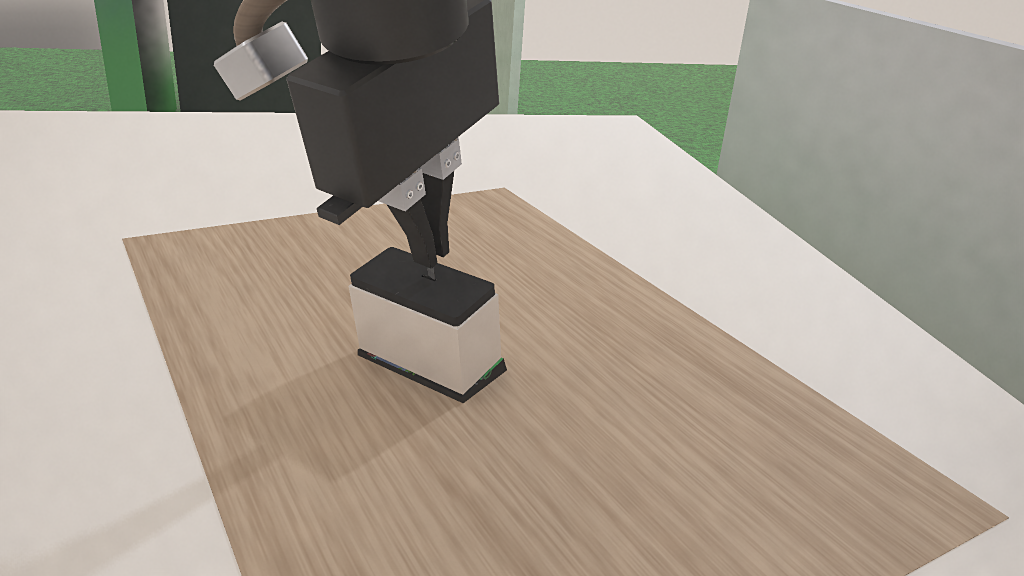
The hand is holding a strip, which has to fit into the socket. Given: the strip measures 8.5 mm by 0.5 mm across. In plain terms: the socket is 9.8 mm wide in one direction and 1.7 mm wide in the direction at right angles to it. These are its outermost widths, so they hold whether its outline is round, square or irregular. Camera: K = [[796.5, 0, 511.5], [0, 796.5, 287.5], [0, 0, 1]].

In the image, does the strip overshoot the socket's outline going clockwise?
Yes.
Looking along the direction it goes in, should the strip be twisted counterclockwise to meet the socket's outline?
Yes.
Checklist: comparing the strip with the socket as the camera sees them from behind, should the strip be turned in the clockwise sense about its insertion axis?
No
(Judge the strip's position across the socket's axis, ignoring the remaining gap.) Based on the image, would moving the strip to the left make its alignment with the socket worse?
No
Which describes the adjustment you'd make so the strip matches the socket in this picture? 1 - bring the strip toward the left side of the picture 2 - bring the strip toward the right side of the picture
1
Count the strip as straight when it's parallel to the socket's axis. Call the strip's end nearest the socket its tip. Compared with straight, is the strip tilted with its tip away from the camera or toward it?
It's tilted with its tip toward the camera.
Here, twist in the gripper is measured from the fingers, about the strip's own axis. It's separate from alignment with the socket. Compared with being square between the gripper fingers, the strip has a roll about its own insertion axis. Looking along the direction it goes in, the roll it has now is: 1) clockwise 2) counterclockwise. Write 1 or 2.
1
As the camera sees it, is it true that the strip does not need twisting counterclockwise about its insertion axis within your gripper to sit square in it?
No
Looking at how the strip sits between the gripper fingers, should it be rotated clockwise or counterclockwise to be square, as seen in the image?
Counterclockwise
